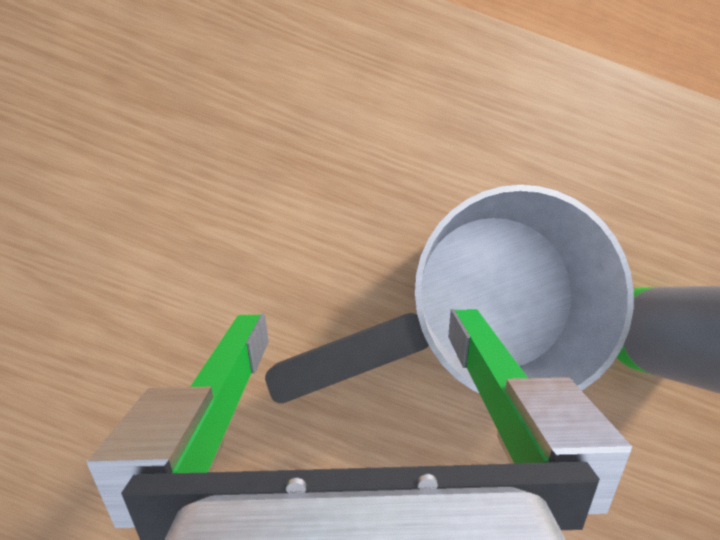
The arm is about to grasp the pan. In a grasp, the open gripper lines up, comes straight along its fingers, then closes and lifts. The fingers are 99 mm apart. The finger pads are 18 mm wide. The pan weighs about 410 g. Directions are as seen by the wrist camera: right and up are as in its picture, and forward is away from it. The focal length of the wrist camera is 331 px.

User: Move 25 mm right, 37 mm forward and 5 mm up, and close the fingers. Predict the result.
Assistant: It swings in the fingers, since they grip too far from its center of mass.
